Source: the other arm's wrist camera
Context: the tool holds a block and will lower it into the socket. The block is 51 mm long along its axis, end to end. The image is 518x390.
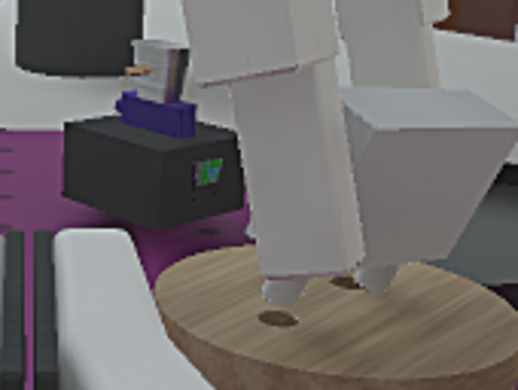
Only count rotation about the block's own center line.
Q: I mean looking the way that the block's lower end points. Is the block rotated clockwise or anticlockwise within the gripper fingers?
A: clockwise
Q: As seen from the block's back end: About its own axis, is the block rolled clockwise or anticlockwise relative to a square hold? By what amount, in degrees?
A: 20 degrees clockwise
